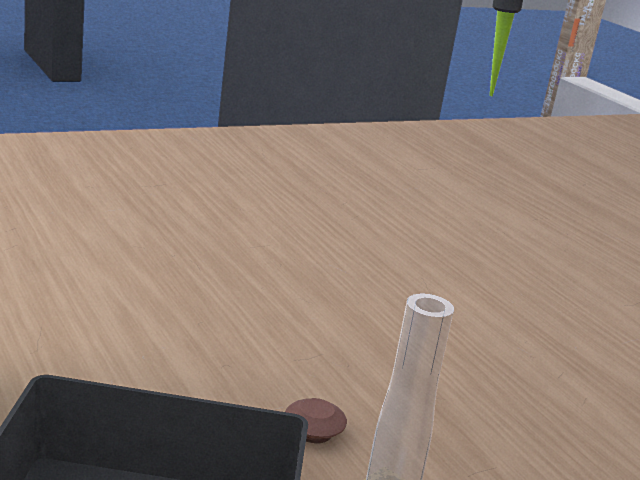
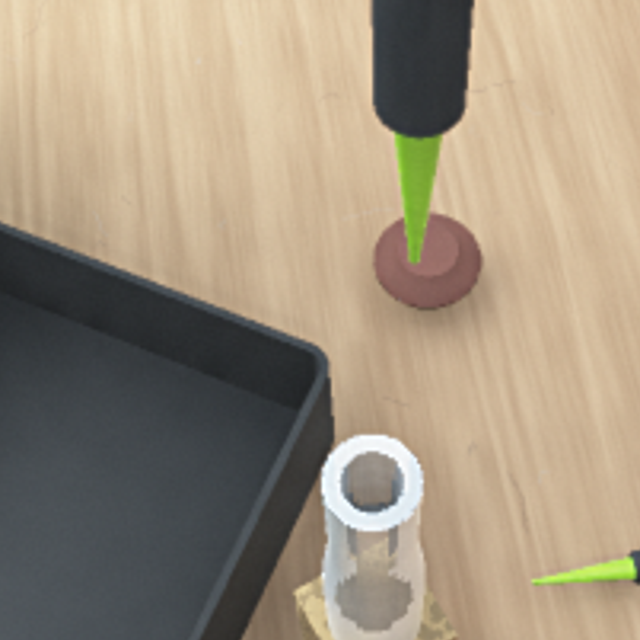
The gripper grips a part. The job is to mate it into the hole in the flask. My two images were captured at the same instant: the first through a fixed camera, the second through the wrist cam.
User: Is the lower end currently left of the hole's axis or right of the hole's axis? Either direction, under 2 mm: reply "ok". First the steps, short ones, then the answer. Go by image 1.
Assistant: Lower end at (491, 95), hole at (430, 305)
Gap along the axis ≈ 85.3 mm
Pushed straight in, it lands at (445, 306)
Its miss has a component of 15.1 px right
Scale that way ≈ 2.58 px/mm
Offset = 15.1 / 2.58 = 5.9 mm
=> Right
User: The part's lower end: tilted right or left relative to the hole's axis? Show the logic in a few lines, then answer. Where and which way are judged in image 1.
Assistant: Lower end at (491, 95)
30 mm back along its center line: (506, 10)
If it were straight, that would be at (509, 11)
The difference has a component of 3.1 px left
At about 2.94 px/mm, that's 3.1 / 2.94 = 1.1 mm
Its rear end leans asin(1.1 / 30) = 2° that way, so its lower end points right
=> Right
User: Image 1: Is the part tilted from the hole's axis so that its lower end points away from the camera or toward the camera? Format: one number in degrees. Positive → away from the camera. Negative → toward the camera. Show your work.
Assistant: Lower end at (491, 95)
30 mm back along its center line: (506, 10)
If it were straight, that would be at (509, 11)
The difference has a component of 0.7 px away from the camera
At about 0.48 px/mm, that's 0.7 / 0.48 = 1.5 mm
Its rear end leans asin(1.5 / 30) = 3° that way, so its lower end points toward the camera
=> -3
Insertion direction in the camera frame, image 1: [-0.14, 0.90, 0.40]
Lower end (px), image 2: (414, 259)
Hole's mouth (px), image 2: (372, 481)
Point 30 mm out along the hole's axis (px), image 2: (370, 418)
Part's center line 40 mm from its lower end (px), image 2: (421, 42)
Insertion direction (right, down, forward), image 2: [0.00, 0.49, 0.87]
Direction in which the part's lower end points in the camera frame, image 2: [0.00, 0.54, 0.84]
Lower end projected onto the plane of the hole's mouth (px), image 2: (404, 489)
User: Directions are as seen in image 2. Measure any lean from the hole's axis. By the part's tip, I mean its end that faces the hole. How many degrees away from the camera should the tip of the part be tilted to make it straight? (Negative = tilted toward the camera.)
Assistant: 4°
